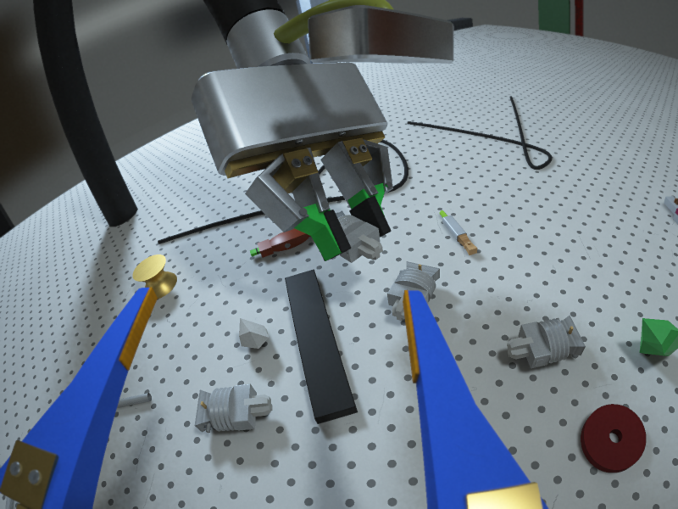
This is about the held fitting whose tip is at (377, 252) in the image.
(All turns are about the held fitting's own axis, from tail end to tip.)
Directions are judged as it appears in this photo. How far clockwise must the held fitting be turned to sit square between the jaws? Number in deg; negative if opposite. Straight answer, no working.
14
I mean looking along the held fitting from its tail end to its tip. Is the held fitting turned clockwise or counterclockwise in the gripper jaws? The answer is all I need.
clockwise
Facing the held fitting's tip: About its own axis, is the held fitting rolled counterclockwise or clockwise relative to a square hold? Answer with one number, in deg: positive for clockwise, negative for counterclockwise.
-14
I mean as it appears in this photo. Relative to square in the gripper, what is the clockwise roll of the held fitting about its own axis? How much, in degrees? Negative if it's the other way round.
-14
